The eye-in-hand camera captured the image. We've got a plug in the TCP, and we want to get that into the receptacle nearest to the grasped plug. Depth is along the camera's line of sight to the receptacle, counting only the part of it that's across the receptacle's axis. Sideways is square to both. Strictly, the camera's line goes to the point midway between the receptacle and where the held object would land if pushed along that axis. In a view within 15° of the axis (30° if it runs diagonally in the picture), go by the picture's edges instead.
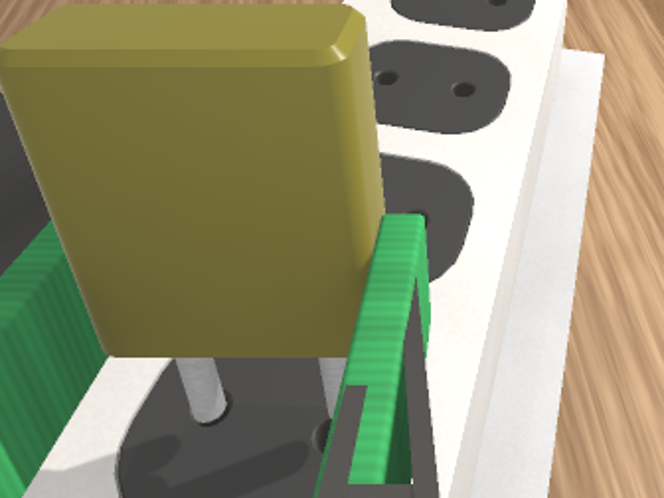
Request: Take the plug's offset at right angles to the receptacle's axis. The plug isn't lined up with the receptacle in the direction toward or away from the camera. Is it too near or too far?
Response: Too near
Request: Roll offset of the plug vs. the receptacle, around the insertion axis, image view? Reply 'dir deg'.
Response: ccw 11
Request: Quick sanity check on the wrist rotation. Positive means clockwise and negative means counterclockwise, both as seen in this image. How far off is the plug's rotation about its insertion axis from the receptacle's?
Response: -11°
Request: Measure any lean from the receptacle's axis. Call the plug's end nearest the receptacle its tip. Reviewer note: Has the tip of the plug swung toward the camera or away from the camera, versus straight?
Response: The tip has swung 10° toward the camera.
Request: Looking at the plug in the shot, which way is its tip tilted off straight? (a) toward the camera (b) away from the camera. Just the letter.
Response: a
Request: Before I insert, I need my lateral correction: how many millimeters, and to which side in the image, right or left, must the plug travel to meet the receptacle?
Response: 1.2 mm, left
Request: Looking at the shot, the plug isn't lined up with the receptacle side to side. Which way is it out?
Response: Right
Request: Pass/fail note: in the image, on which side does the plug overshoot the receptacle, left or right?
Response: Right
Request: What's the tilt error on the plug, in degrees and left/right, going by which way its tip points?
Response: 4° left
